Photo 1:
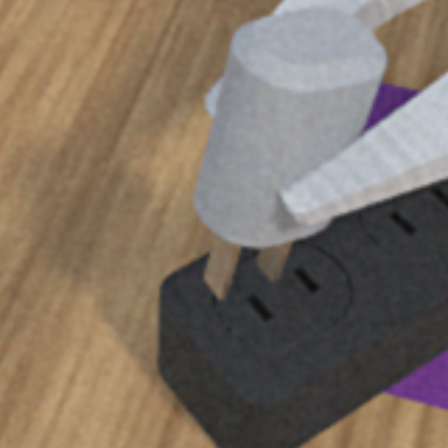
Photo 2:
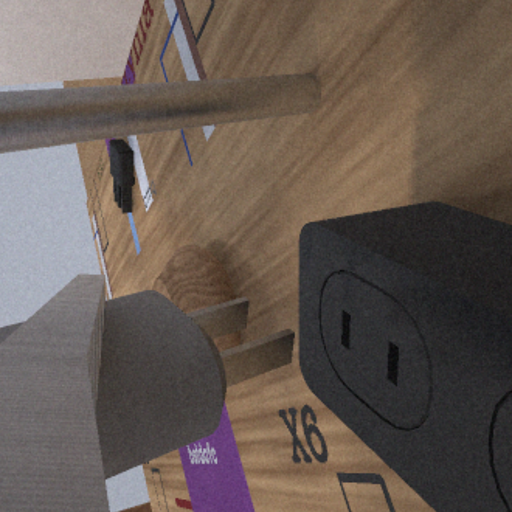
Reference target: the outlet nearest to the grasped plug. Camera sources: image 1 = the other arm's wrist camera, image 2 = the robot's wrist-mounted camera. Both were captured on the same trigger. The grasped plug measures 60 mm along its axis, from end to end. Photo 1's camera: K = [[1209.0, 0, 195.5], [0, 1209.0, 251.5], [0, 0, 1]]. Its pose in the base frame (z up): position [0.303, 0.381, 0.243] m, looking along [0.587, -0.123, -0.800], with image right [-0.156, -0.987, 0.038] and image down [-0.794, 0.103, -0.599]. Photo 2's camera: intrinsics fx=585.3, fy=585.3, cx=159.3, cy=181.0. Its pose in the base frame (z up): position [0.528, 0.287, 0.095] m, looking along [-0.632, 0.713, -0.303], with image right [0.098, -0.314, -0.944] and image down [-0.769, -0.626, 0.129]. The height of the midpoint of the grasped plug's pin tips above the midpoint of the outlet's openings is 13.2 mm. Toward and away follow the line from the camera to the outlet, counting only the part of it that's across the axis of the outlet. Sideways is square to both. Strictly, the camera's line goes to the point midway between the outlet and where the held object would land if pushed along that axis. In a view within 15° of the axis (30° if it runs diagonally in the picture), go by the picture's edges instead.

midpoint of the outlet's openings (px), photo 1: x=283, y=293
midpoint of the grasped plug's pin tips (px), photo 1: x=241, y=281
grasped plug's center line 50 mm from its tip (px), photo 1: x=301, y=81
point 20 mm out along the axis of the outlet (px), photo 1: x=292, y=236
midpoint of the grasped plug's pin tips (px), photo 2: x=268, y=327
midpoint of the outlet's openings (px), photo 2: x=368, y=345
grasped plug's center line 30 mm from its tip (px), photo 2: x=127, y=374
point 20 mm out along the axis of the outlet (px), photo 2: x=267, y=371
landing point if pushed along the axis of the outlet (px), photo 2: x=328, y=313
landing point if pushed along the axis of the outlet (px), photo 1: x=236, y=317
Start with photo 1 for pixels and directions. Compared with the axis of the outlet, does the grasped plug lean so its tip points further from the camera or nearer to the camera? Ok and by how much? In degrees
nearer, 10 degrees
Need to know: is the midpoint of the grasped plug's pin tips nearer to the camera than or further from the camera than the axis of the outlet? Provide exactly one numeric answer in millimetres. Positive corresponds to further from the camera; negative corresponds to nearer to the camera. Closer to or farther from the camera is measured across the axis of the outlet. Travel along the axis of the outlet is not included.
-7.8
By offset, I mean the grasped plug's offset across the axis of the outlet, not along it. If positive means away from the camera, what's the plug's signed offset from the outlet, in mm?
-7.8 mm
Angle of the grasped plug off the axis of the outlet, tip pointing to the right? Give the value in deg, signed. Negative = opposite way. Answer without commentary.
-7
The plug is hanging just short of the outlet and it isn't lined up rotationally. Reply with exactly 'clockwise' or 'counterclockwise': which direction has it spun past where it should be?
clockwise
